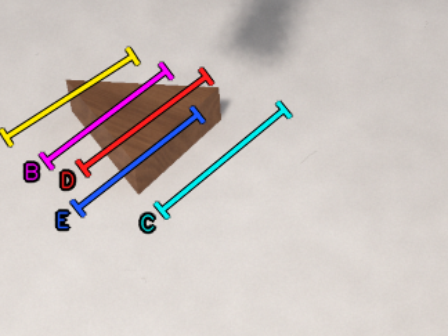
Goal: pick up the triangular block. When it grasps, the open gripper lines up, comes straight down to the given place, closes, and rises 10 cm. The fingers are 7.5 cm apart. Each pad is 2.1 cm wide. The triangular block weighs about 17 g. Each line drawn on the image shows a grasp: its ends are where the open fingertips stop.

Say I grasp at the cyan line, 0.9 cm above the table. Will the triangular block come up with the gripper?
No
